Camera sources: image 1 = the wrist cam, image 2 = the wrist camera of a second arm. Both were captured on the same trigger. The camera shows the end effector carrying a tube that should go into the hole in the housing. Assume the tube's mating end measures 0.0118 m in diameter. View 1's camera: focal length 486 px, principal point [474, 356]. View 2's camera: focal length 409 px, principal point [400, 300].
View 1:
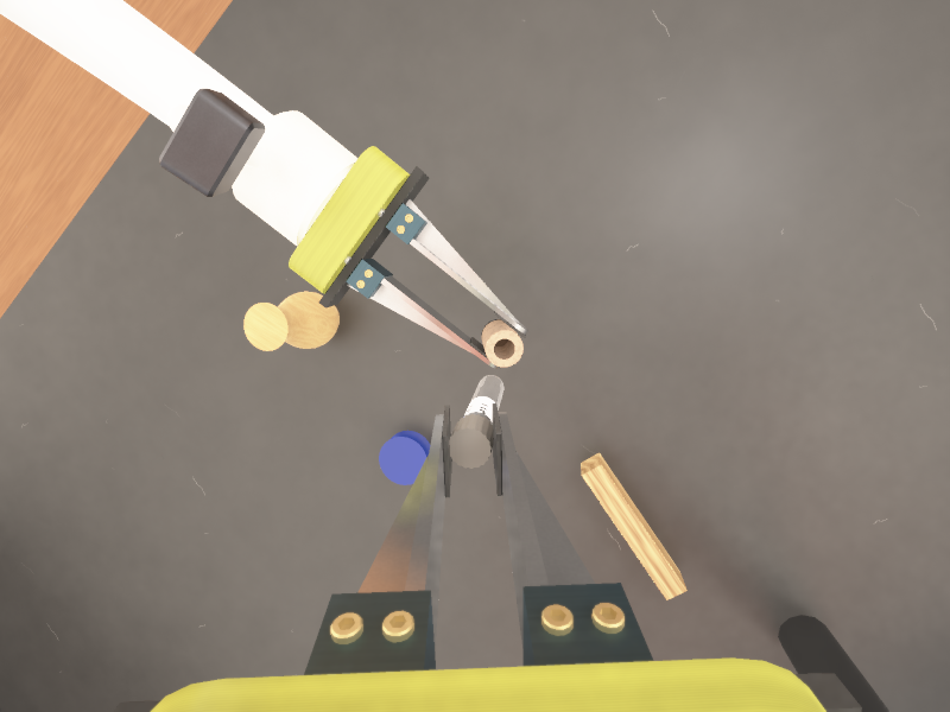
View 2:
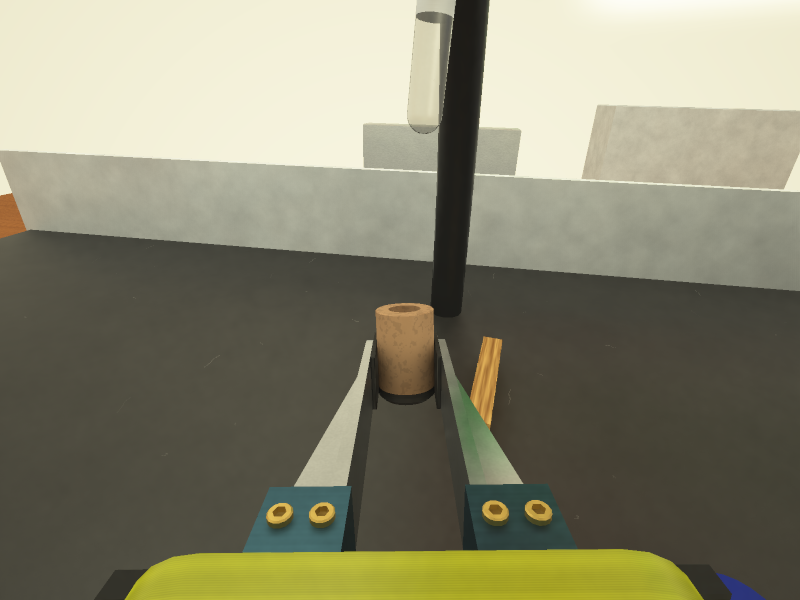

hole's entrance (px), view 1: [504, 349]
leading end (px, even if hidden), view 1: [492, 383]
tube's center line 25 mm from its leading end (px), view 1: [485, 402]
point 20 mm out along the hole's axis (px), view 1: [508, 358]
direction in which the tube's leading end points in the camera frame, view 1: [0.15, -0.26, 0.95]
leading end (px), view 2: [422, 133]
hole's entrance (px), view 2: [404, 308]
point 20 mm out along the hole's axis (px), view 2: [402, 257]
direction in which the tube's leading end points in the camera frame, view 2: [-0.09, 0.93, 0.35]
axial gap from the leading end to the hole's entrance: 62.4 mm
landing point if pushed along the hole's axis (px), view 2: [426, 313]
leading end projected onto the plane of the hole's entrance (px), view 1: [482, 349]
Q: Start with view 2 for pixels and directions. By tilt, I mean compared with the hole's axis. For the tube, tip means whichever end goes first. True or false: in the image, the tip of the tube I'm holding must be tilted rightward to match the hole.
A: True
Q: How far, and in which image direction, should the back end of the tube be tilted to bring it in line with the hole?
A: 7° to the left
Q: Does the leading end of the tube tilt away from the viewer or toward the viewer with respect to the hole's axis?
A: away
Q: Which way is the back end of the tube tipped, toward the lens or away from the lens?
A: Toward the lens
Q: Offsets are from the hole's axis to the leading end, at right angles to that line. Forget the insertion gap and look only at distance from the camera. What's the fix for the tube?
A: Move it away from the camera.
